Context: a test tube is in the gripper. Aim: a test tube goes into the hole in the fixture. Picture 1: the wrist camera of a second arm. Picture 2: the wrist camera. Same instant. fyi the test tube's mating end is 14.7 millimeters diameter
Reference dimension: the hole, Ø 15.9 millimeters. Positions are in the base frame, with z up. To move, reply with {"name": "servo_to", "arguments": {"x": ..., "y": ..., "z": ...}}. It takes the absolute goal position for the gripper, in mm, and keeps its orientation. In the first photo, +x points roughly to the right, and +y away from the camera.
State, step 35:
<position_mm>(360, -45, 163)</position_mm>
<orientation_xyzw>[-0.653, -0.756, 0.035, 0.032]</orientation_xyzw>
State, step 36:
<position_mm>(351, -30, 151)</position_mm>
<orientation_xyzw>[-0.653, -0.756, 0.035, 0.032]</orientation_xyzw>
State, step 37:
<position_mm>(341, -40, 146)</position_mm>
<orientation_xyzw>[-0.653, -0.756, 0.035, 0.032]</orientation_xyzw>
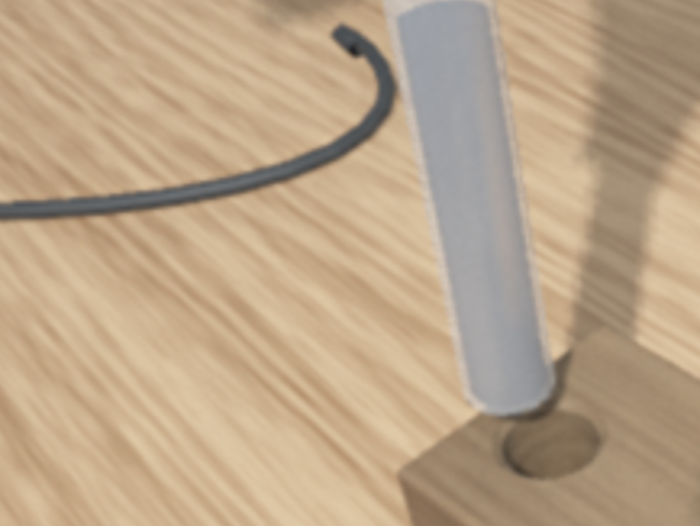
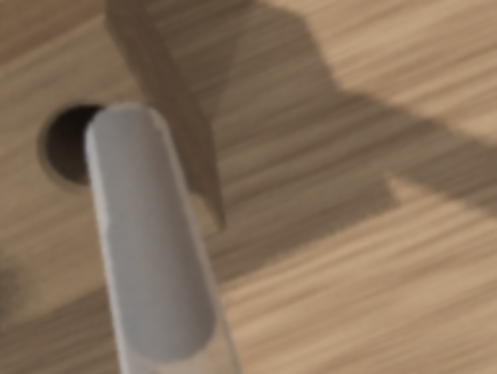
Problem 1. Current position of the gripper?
(341, -40, 146)
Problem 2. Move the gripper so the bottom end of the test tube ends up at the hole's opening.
{"name": "servo_to", "arguments": {"x": 346, "y": -46, "z": 140}}
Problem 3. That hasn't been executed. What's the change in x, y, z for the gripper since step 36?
(-10, -10, -5)
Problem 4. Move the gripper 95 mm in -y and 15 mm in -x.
{"name": "servo_to", "arguments": {"x": 326, "y": -135, "z": 146}}
